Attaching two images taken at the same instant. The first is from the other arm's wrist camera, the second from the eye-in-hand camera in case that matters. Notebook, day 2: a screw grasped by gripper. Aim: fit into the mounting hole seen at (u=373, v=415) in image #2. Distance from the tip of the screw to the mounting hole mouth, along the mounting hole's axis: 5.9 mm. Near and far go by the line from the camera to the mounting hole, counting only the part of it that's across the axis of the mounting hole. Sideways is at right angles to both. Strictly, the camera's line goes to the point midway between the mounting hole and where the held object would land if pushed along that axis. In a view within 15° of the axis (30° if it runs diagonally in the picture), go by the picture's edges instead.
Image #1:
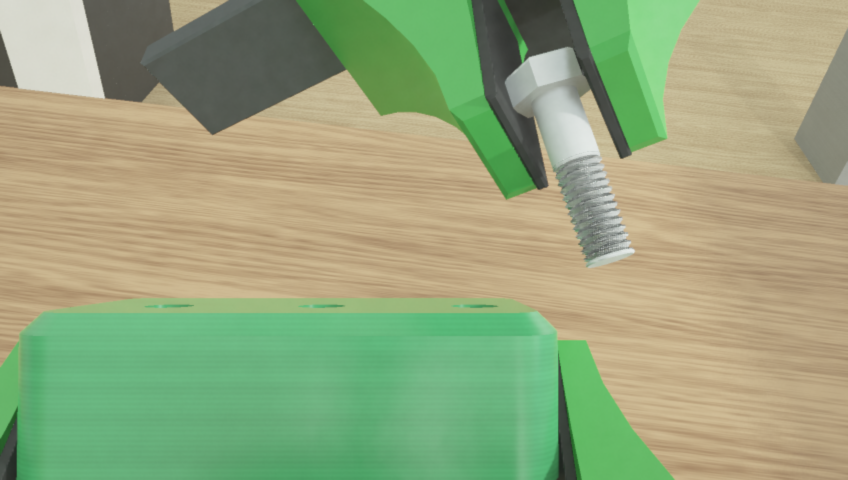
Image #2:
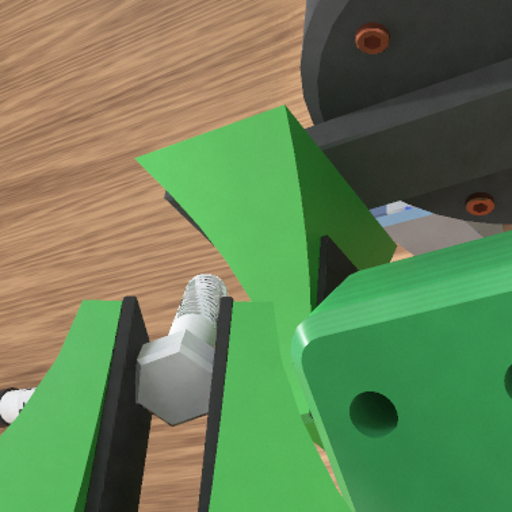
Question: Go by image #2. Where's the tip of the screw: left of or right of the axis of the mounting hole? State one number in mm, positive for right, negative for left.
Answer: -23.7
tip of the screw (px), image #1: (610,260)
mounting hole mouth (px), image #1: (474,306)
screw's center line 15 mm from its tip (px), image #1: (561,120)
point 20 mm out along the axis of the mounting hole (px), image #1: (474,148)
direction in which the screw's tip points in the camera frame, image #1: [0.27, 0.94, -0.21]
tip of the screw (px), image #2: (207,292)
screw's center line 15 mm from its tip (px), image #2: (186,356)
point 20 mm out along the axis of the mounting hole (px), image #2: (314,506)
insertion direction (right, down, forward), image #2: [0.33, -0.23, 0.91]
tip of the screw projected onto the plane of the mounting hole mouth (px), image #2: (229,276)
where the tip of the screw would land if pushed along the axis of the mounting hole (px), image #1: (610,321)

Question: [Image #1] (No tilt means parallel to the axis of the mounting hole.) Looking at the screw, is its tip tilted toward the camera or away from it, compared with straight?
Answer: toward

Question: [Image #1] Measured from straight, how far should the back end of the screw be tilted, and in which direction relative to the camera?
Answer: 9°, toward the camera
